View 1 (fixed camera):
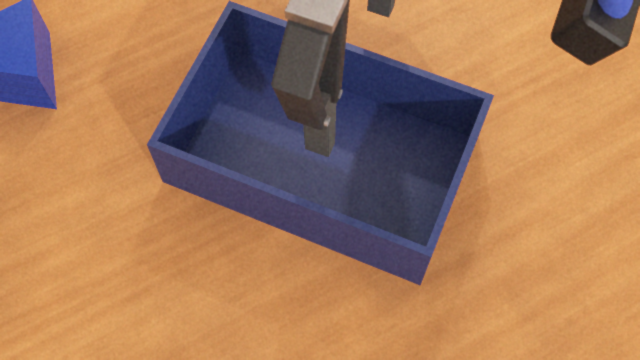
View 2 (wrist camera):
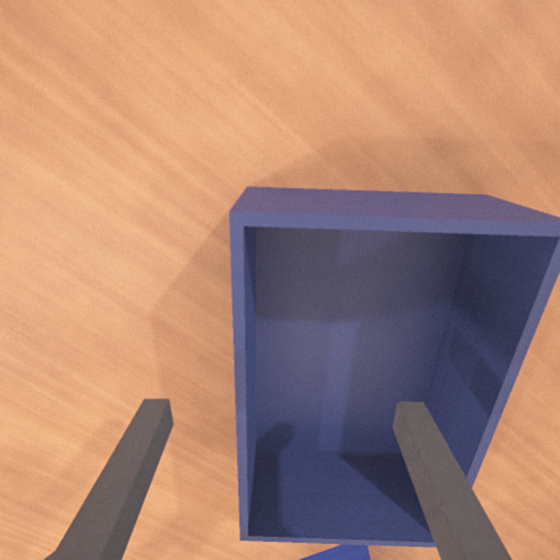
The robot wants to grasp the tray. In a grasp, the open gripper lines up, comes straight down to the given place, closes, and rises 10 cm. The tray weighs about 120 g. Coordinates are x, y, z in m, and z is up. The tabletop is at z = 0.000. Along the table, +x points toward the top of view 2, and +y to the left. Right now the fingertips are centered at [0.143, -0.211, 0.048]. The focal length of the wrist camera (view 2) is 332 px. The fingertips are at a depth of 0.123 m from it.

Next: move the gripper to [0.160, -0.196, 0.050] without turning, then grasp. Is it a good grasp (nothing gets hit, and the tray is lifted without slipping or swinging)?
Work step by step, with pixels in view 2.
Open fingertips: [121, 379] and [361, 382]
Their height above the table: 0.050 m
Way in: clear.
Between the pads: nothing. They close 0.002 m short of it.
Answer: No.
